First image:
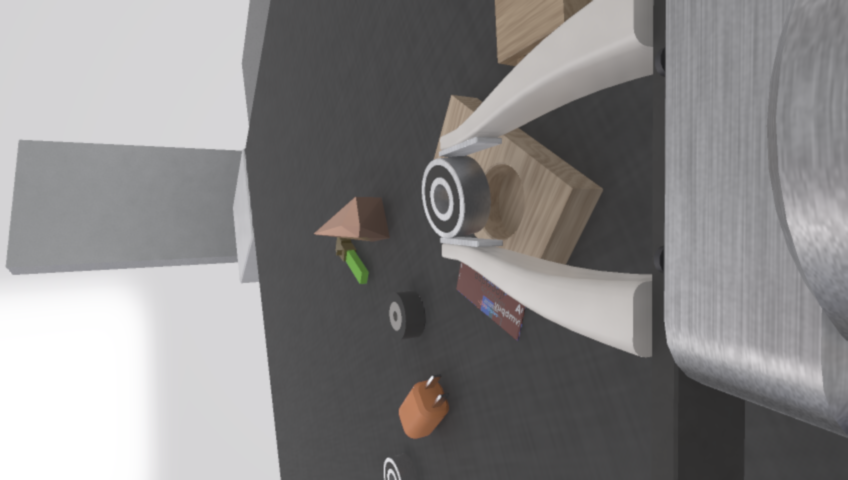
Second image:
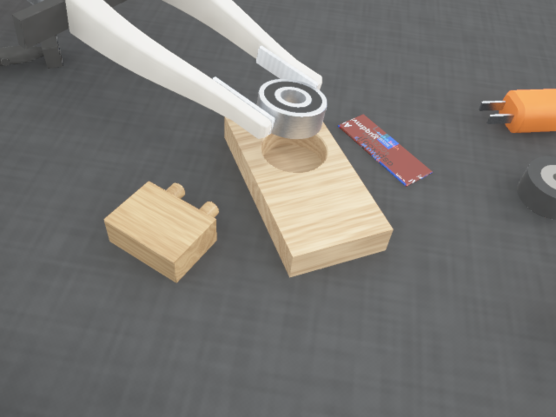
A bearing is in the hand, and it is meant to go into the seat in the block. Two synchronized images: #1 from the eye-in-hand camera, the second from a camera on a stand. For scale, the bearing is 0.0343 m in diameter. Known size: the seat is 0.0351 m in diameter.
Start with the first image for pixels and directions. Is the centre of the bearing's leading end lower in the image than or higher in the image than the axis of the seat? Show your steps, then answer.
Leading end at [467, 194], seat at [498, 201]
Gap along the axis ≈ 20.0 mm
Pushed straight in, it lands at [503, 195]
Its miss has a component of 6.7 px up in the image
Scale that way ≈ 2.18 px/mm
Offset = 6.7 / 2.18 = 3.1 mm
=> Higher
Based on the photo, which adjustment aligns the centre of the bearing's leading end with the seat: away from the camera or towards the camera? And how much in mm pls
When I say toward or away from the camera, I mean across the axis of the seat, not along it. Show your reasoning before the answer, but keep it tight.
The first image: leading end at [467, 194], seat at [498, 201]
The second image: leading end at [288, 119], seat at [294, 148]
Let g be the gap along the axis, d the offset away from the first image's camera, and s the offset downward in the first image
s ≈ -3.1 mm
In the first image it looks 13.8 mm out along the axis: 0.8 g + 0.6 d + 0.01 s = 13.8
In the second image it looks 14.4 mm out along the axis: 0.74 g - 0.37 d + 0.56 s = 14.4
Solving: g = 20.0 mm, d = -3.6 mm
=> Away, 3.6 mm
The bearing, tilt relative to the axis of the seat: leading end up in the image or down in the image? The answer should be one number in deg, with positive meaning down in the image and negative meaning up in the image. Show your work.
Leading end at [467, 194]
10 mm back along its center line: [447, 198]
If it were straight, that would be at [447, 194]
The difference has a component of 3.4 px down in the image
At about 2.35 px/mm, that's 3.4 / 2.35 = 1.4 mm
Its tail end leans asin(1.4 / 10) = 8° that way, so its leading end points up in the image
=> -8
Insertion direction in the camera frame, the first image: [0.88, -0.04, 0.47]
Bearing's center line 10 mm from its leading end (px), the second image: [292, 102]
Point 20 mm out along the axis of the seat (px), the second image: [297, 119]
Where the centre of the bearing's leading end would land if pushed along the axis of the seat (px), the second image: [285, 148]
